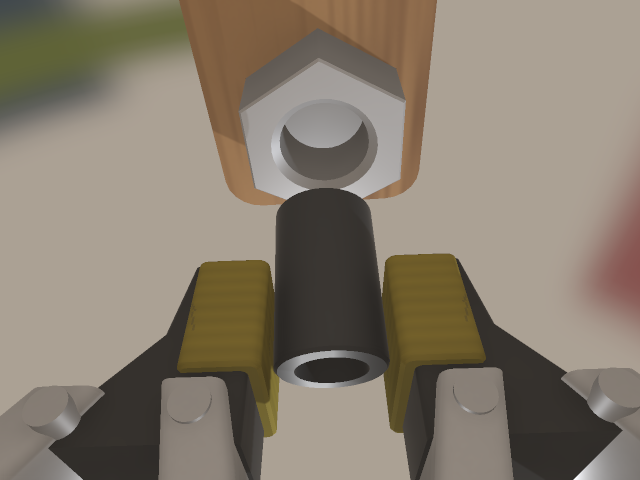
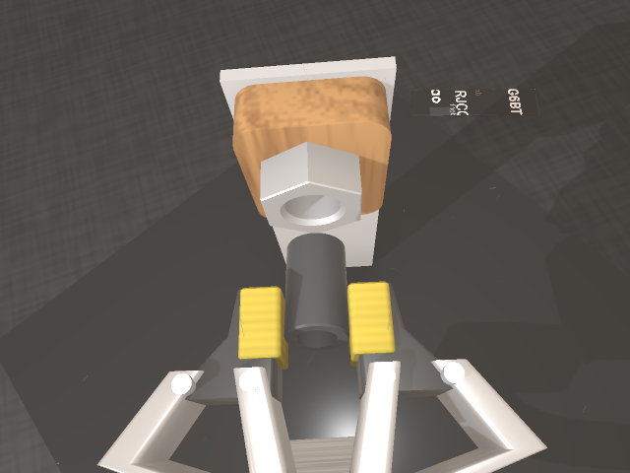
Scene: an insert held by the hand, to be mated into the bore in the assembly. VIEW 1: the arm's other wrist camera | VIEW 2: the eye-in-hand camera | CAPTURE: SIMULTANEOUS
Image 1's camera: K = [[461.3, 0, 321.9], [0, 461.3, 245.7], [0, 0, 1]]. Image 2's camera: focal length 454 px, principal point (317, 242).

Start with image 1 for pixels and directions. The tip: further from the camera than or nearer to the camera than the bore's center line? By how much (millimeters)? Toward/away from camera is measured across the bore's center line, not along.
further, 4.7 mm

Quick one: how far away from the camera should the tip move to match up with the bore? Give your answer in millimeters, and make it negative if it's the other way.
-4.7

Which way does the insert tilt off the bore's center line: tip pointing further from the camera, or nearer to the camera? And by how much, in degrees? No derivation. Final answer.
nearer, 11.3°

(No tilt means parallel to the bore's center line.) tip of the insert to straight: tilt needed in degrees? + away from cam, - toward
+11.3°

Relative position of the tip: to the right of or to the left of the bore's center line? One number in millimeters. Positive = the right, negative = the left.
-0.6
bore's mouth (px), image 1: (324, 148)
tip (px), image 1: (323, 219)
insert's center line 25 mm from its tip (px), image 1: (331, 358)
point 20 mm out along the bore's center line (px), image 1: (327, 218)
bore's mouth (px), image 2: (313, 211)
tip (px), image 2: (316, 249)
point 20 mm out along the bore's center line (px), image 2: (315, 272)
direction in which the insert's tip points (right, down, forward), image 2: [-0.01, -0.82, 0.57]
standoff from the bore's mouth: 14.8 mm
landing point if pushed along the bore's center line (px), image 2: (314, 203)
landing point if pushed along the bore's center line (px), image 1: (322, 169)
